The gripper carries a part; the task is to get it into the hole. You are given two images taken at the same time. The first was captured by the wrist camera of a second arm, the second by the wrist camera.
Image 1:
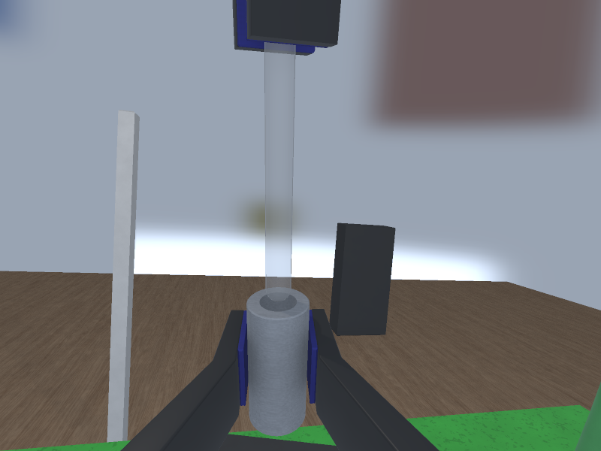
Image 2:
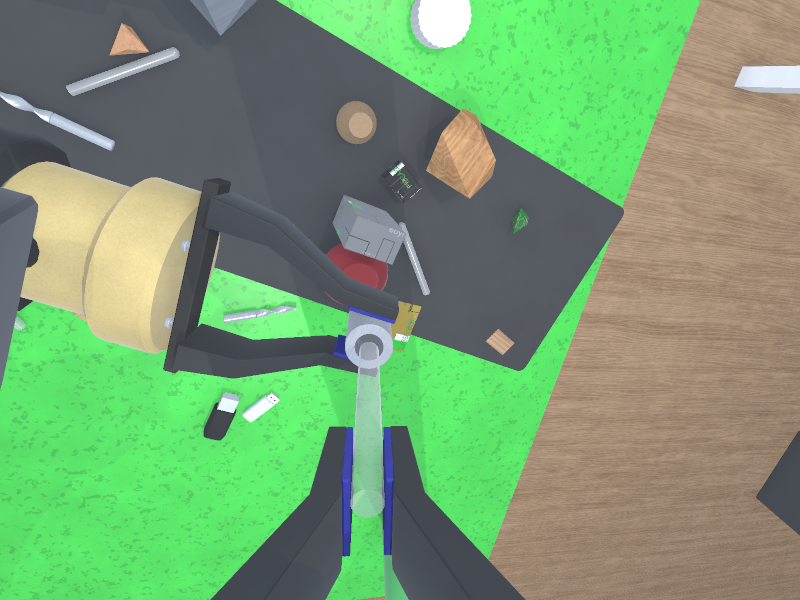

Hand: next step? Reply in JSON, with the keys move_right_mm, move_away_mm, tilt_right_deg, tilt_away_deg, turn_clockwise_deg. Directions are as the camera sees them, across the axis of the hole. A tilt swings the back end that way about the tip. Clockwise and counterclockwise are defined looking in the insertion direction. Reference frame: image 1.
{"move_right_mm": 0.0, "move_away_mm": 0.0, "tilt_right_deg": 0, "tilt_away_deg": 0, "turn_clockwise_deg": 0}
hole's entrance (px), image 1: (278, 301)
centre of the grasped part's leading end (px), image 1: (278, 299)
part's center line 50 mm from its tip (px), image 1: (279, 139)
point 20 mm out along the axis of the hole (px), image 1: (278, 243)
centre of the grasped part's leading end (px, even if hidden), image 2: (369, 347)
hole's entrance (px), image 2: (369, 347)
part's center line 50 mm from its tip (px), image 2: (368, 411)
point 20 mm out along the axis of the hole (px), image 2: (368, 368)
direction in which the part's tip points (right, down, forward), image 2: [-0.06, -0.31, 0.95]
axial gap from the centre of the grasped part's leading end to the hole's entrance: 1 mm
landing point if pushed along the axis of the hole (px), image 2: (369, 347)
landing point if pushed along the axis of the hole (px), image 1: (278, 301)
